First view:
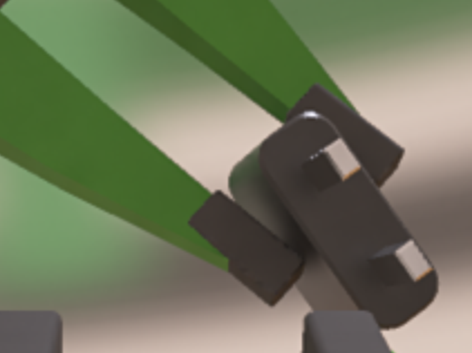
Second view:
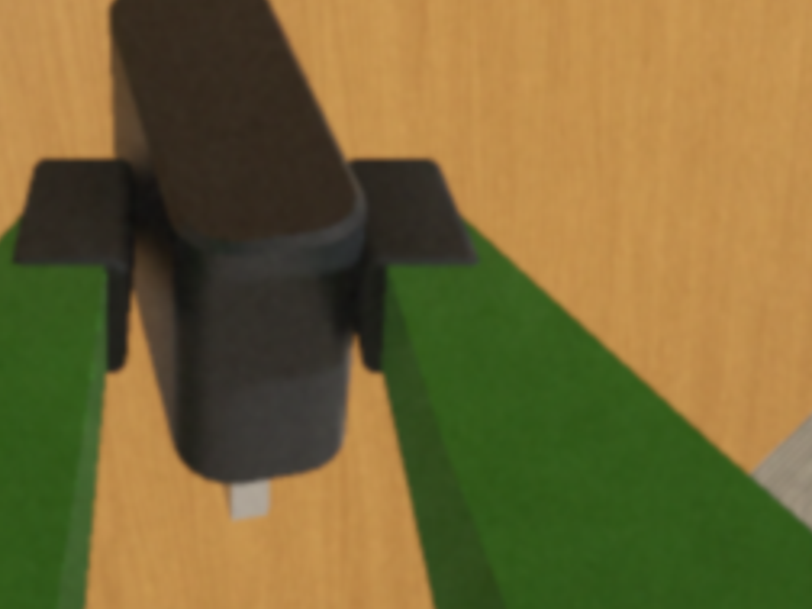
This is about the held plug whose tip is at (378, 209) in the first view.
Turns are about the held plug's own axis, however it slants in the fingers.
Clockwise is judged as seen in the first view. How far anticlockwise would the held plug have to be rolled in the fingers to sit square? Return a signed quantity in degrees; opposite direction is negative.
12
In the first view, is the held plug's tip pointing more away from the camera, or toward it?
toward
